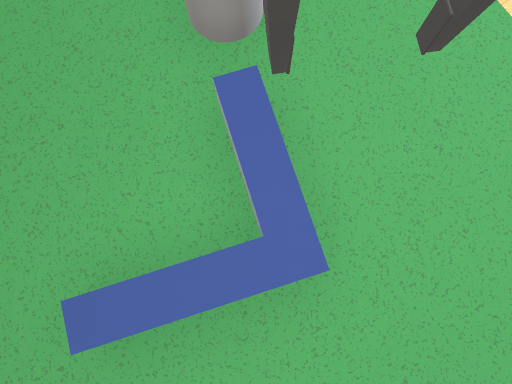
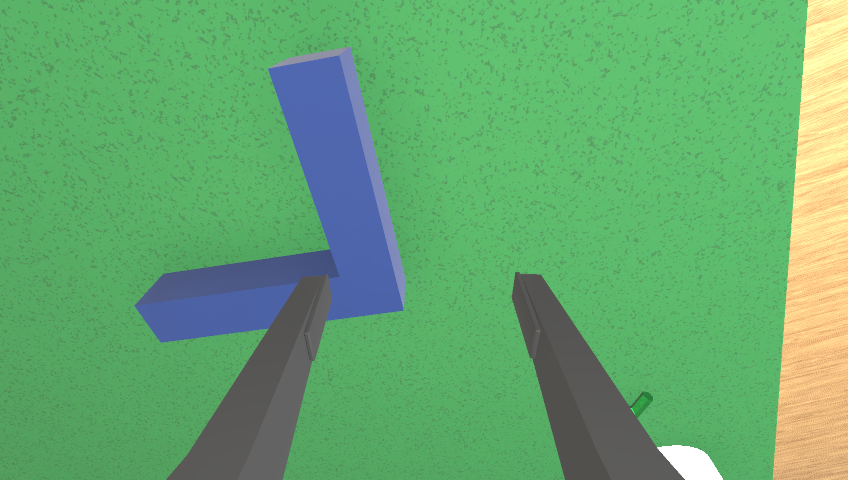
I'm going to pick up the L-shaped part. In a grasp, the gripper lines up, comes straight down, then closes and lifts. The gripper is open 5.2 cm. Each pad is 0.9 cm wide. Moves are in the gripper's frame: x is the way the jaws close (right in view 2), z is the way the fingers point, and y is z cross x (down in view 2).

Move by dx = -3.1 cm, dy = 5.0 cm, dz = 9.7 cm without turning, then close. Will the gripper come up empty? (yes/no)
no
